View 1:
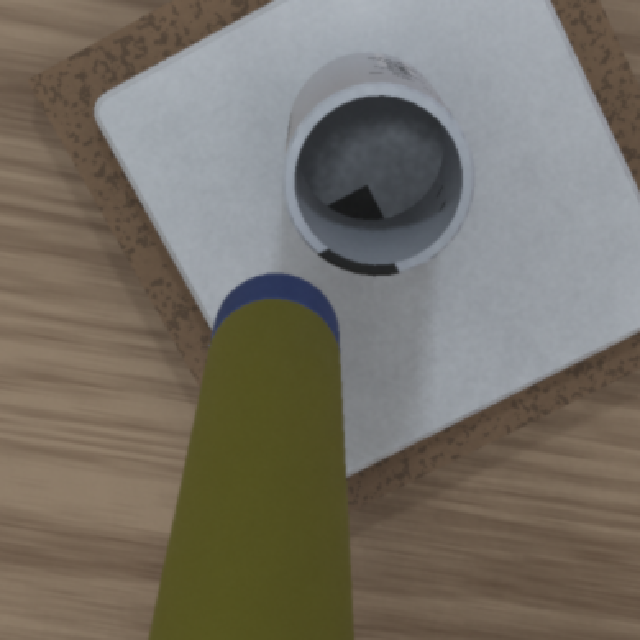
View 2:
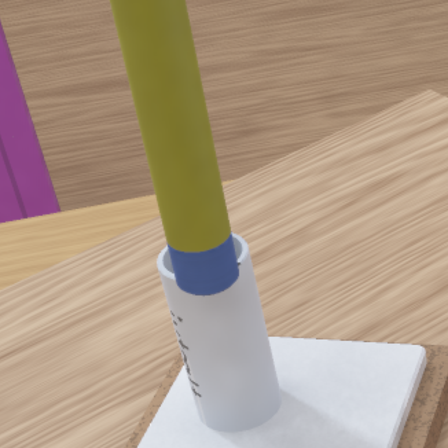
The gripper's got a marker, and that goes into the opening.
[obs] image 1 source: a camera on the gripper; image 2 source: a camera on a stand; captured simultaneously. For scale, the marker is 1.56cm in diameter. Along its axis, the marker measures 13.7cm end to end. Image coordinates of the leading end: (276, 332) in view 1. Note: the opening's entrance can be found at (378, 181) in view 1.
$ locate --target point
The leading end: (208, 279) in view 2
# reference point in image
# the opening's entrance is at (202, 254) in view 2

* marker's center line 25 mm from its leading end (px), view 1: (271, 392)

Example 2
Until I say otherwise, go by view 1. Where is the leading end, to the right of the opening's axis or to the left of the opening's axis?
left

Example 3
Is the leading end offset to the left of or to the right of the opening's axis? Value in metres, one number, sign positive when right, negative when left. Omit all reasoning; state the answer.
-0.0127

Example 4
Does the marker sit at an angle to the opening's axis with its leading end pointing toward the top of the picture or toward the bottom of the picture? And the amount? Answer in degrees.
2° up

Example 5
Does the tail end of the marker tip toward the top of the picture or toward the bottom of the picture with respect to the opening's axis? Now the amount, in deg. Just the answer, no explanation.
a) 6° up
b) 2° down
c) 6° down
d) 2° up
b
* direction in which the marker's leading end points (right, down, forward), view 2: [0.03, 0.76, 0.65]
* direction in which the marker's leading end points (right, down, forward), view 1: [0.00, -0.34, 0.94]
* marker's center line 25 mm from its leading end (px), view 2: (190, 194)
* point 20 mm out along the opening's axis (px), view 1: (384, 206)
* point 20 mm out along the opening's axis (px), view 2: (186, 188)

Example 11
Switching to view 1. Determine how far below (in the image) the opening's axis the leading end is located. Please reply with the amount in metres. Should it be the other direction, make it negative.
0.0179

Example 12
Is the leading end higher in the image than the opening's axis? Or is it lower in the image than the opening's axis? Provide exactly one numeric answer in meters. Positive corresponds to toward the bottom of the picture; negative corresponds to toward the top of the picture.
0.0179
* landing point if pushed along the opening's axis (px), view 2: (213, 299)
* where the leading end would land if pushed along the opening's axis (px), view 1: (277, 321)
